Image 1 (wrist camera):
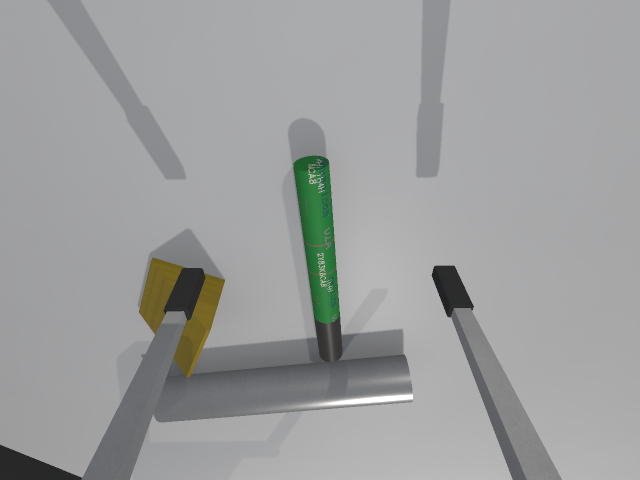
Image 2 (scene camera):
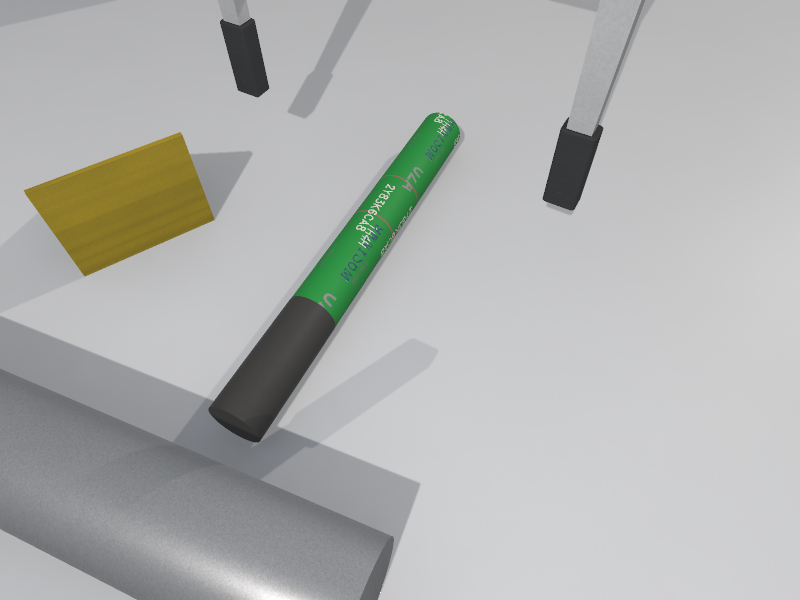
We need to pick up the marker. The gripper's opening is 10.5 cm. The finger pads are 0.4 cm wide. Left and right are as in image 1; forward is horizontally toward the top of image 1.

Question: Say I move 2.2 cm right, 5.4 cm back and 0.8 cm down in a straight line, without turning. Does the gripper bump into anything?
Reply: No.
